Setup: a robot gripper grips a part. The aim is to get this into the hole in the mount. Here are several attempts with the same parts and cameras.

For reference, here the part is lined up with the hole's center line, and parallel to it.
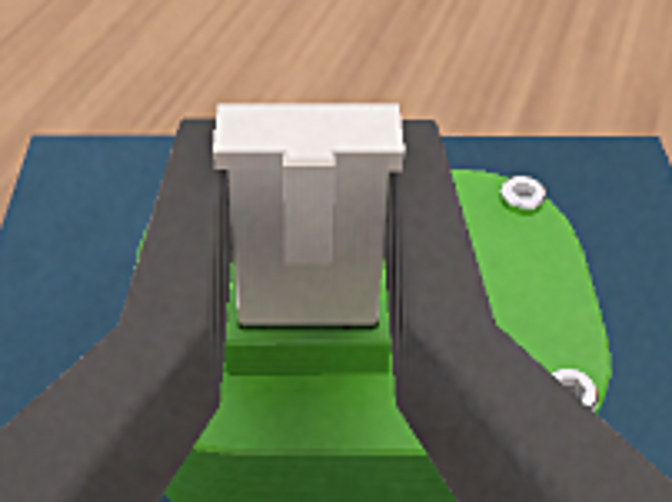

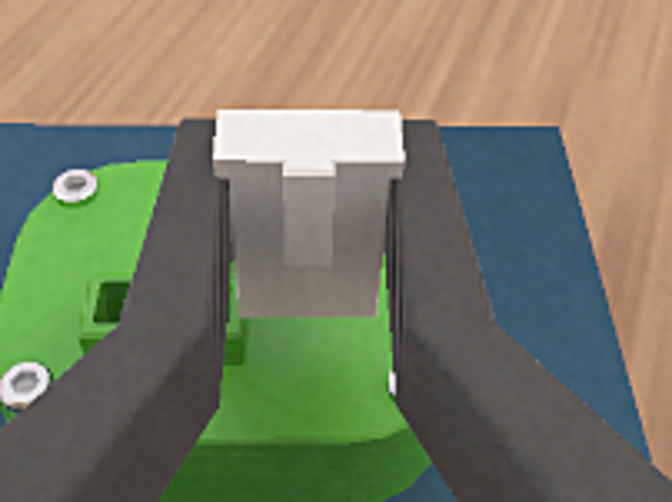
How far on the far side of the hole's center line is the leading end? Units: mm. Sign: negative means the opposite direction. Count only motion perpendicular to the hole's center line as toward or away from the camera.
-3.3
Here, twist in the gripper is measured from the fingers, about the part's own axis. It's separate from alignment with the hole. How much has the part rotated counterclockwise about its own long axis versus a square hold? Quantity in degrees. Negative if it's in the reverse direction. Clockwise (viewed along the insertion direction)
0
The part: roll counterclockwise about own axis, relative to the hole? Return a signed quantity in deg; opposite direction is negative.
0
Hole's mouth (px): (163, 302)

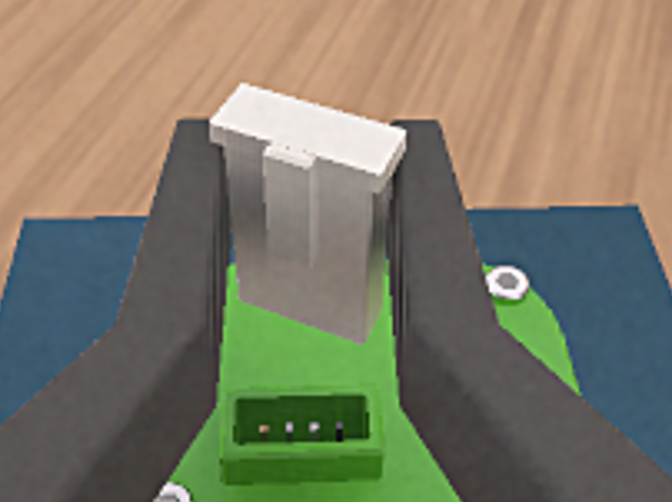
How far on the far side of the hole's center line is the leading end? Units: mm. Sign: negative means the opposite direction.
5.6
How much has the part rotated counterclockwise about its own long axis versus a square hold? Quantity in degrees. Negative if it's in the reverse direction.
-25
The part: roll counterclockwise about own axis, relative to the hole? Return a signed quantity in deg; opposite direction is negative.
-26
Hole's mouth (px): (301, 418)

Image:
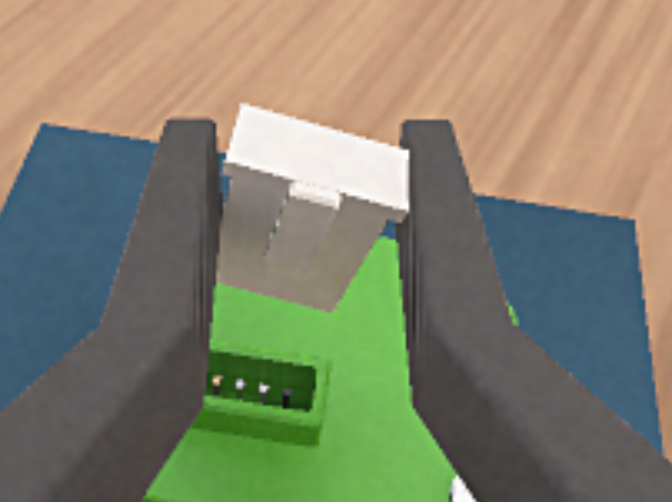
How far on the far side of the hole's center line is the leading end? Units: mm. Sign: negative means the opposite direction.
5.0
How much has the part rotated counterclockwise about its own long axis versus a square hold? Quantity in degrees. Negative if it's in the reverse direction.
-11
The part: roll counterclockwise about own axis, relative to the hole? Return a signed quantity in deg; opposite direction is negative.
-2
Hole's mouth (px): (252, 379)

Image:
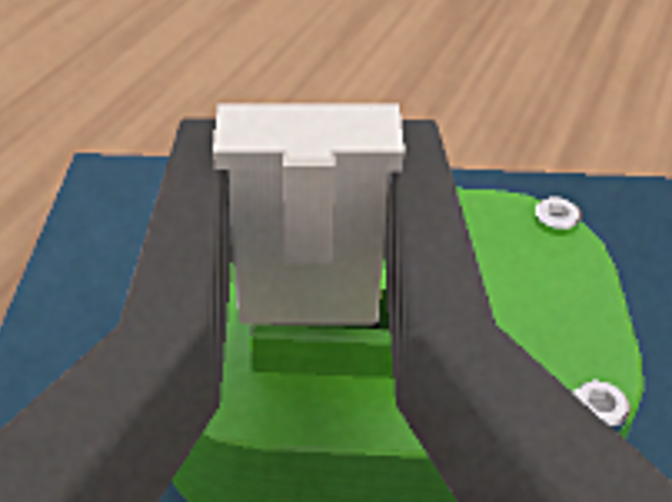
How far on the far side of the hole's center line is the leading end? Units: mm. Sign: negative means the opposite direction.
0.0
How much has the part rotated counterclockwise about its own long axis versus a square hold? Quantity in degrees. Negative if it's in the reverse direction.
0
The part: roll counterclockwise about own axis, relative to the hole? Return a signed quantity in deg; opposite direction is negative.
3
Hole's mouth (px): (336, 307)

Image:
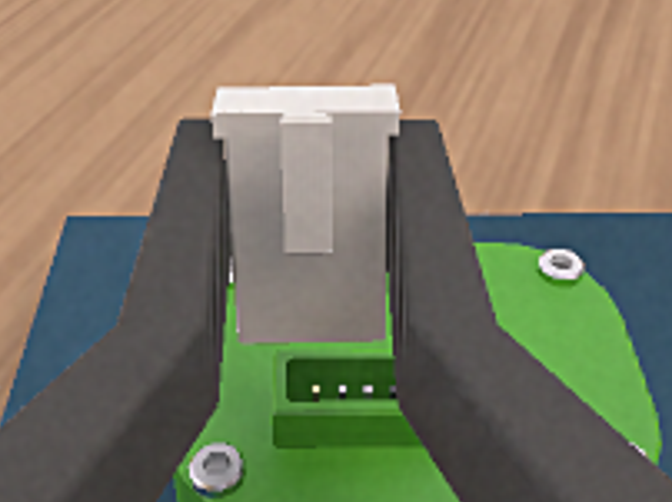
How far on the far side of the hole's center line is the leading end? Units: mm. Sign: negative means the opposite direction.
-0.3
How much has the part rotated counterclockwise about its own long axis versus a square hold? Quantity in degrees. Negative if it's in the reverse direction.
0
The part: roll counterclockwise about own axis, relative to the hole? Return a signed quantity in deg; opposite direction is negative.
0
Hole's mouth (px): (355, 378)

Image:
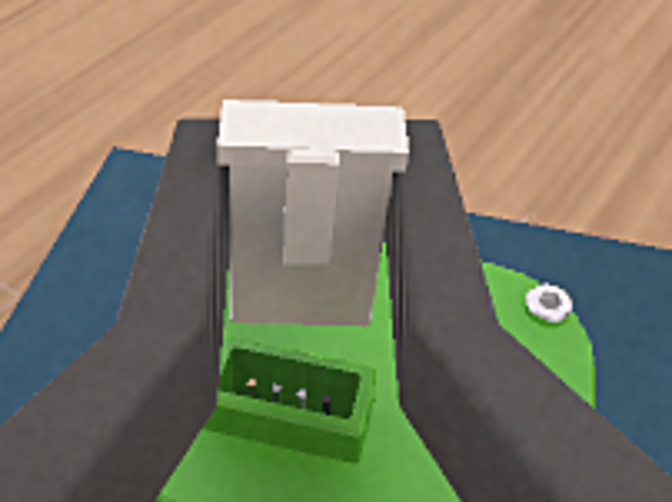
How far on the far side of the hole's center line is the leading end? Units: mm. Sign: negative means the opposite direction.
3.9
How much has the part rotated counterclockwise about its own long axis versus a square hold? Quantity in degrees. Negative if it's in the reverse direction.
0
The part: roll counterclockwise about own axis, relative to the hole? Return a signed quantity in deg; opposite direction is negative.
14
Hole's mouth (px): (289, 382)

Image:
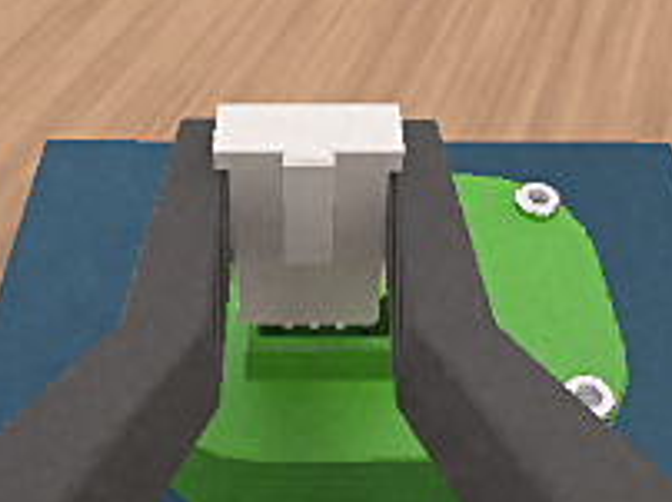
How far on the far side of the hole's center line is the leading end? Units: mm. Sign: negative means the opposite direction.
0.0
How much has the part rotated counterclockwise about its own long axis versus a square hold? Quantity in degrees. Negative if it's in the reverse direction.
0
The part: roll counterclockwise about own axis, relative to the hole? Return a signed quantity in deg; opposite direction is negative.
0
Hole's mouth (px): (327, 314)
